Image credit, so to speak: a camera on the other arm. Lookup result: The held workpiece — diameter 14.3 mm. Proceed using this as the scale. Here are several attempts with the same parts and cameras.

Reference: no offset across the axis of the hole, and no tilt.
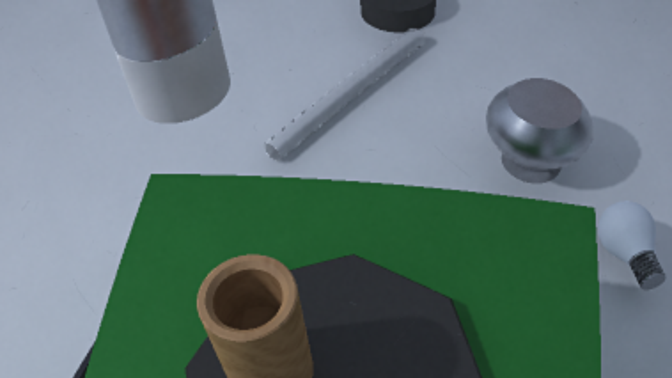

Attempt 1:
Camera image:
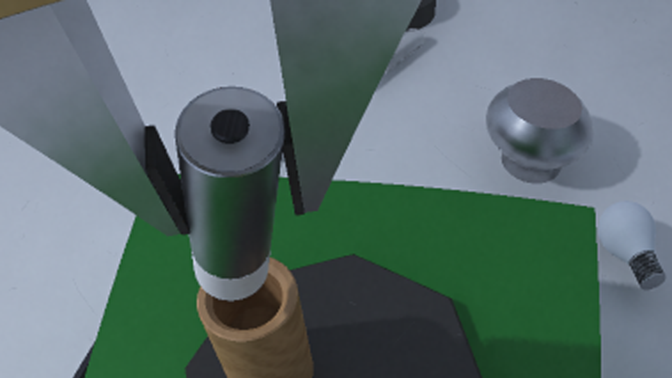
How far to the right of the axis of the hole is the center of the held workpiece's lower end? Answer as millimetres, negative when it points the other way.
-1.0
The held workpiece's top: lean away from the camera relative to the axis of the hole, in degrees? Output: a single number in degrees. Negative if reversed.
-16
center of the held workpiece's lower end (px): (231, 266)
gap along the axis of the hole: 13.5 mm

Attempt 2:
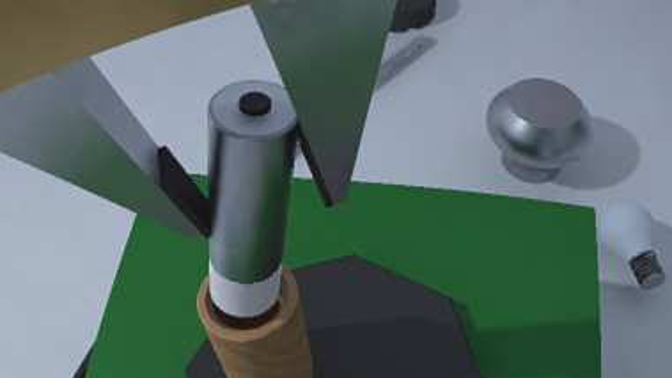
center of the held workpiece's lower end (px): (244, 288)
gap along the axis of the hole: 2.2 mm

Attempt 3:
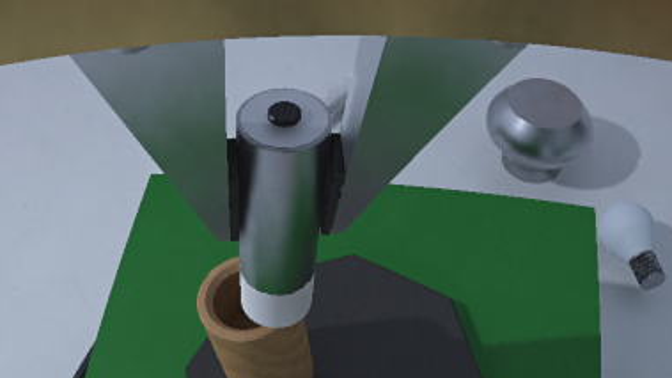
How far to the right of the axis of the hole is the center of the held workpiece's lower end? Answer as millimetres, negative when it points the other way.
5.7
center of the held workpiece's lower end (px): (276, 298)
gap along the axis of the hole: 2.9 mm

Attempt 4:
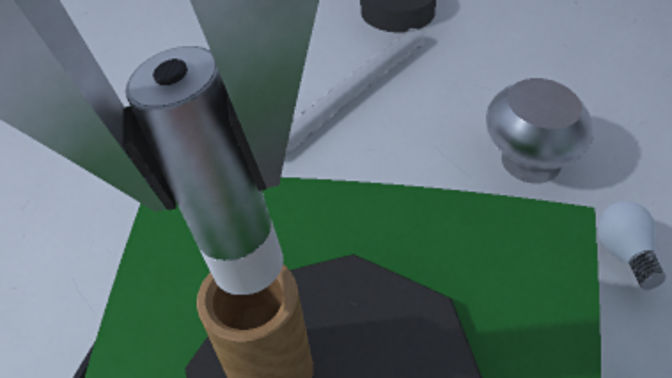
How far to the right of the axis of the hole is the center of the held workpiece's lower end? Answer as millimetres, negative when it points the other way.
2.1
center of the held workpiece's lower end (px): (247, 265)
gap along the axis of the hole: 10.8 mm

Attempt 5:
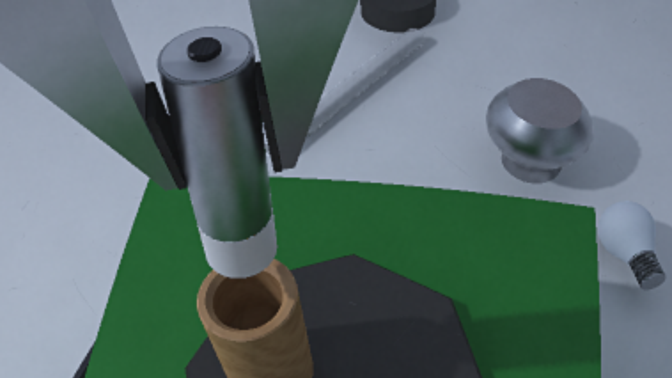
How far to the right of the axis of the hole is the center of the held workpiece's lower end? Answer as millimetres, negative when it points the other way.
1.8
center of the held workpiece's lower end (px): (241, 249)
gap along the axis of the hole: 11.3 mm

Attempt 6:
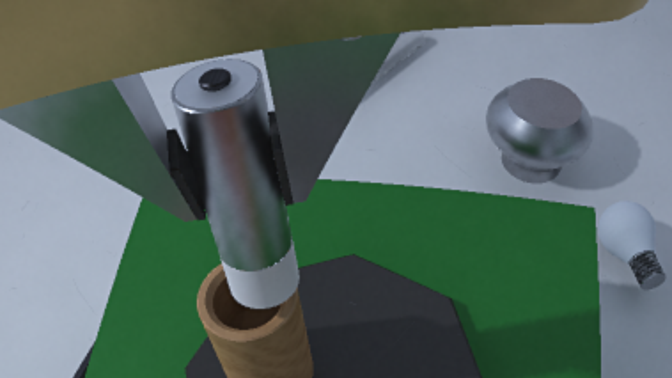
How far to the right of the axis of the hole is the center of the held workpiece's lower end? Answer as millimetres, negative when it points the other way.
4.4
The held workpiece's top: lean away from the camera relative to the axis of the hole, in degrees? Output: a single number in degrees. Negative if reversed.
6
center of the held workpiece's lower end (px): (264, 281)
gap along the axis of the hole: 4.3 mm
